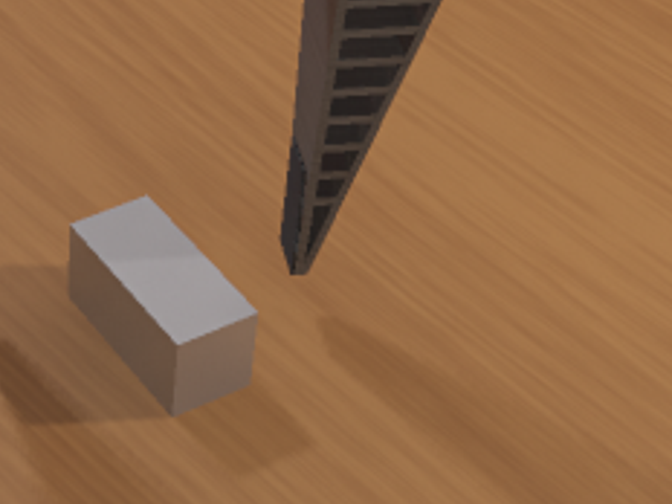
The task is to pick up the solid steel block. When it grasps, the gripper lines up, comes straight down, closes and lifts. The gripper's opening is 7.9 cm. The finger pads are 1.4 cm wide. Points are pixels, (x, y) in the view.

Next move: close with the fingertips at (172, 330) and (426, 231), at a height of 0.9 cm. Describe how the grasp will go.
A finger hits the solid steel block on the way in.
